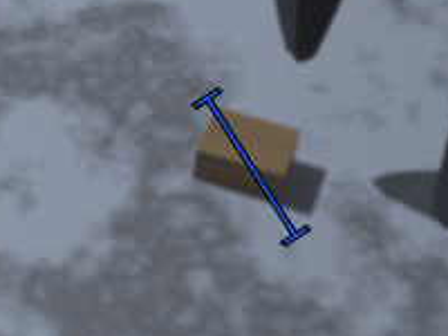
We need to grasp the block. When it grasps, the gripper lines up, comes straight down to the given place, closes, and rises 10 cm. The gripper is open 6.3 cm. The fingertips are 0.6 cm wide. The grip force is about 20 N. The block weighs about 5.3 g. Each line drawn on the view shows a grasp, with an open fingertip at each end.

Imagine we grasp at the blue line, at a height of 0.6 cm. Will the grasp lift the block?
Yes.
